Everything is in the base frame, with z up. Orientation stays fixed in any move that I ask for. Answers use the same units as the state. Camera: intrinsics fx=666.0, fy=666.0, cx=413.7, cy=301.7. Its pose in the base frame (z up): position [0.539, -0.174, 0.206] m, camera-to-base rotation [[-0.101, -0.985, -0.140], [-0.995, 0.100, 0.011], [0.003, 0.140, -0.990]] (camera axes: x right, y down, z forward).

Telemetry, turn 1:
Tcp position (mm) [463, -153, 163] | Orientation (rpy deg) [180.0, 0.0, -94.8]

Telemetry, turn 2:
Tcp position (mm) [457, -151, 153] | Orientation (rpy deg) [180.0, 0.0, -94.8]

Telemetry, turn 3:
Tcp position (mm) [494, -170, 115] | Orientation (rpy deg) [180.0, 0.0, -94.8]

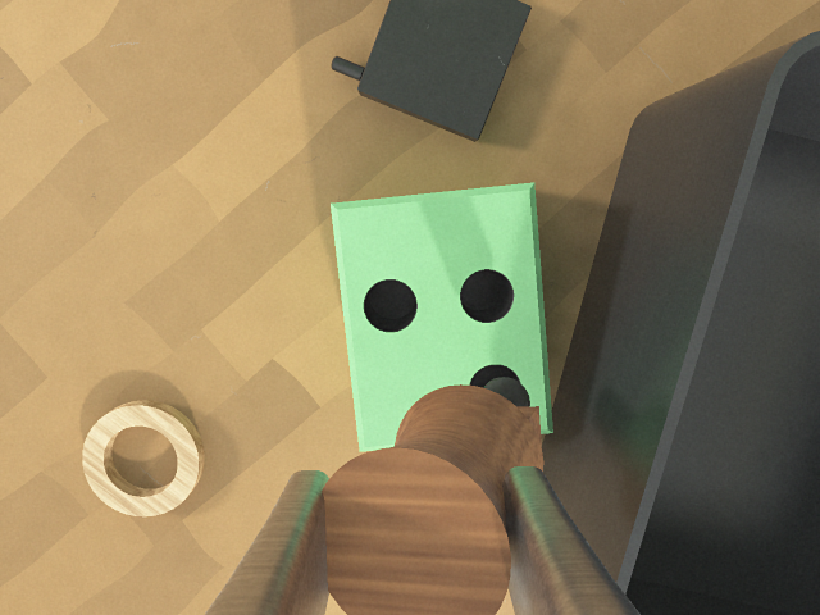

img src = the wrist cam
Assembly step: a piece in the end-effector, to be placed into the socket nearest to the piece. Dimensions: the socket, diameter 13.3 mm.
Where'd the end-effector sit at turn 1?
[463, -153, 163]
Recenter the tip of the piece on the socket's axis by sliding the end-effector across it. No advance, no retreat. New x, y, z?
[492, -169, 115]
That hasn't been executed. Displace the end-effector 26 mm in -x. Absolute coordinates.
[468, -170, 115]
